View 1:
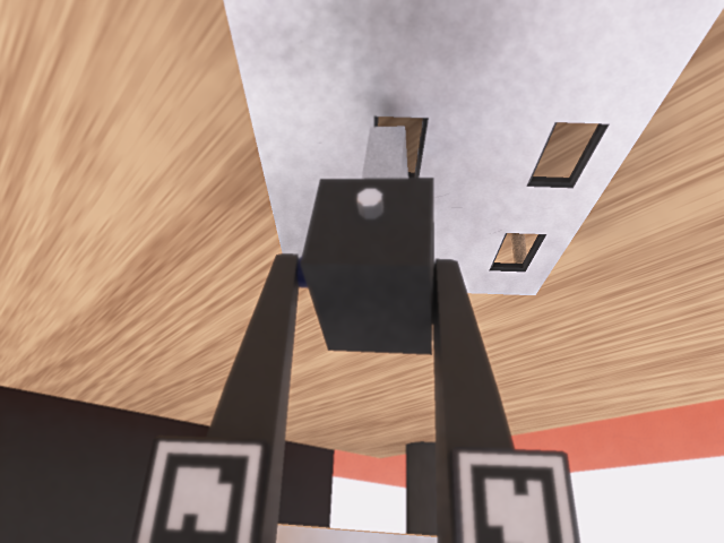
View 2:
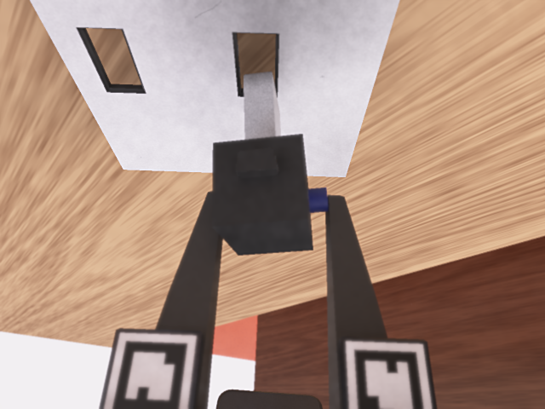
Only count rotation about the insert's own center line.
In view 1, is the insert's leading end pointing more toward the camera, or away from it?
away
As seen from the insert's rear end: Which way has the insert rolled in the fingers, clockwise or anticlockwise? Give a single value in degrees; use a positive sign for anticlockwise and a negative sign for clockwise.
7
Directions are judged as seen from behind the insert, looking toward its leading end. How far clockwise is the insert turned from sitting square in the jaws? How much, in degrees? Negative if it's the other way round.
-7
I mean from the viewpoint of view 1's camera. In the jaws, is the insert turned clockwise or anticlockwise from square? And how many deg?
anticlockwise, 7 deg
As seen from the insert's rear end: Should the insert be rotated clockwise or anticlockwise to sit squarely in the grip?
clockwise
